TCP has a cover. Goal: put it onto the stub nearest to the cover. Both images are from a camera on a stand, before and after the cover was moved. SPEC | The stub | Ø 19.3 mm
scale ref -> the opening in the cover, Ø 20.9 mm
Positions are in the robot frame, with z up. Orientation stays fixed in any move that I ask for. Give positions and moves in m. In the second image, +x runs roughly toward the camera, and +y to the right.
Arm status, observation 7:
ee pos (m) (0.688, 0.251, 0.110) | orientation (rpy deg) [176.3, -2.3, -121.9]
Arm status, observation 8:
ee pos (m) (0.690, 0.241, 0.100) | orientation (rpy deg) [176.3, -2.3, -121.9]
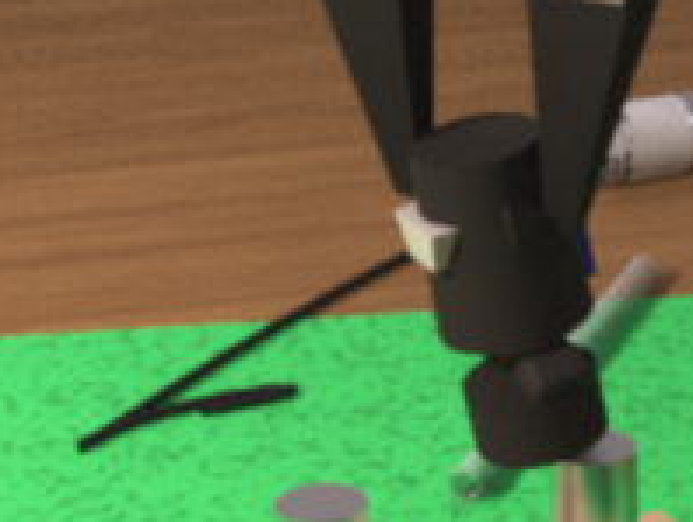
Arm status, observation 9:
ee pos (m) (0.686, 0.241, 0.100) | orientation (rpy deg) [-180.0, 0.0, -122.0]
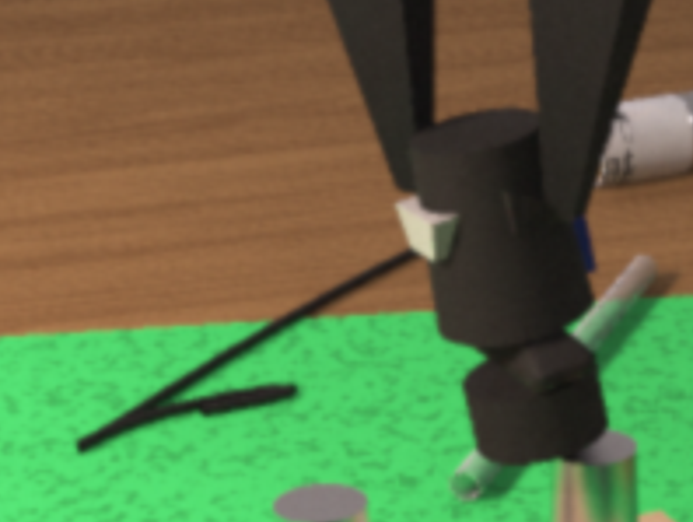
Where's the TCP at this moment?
(0.686, 0.241, 0.100)
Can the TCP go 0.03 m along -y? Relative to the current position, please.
(0.000, -0.030, 0.000)
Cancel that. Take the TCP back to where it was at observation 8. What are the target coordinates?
(0.690, 0.241, 0.100)
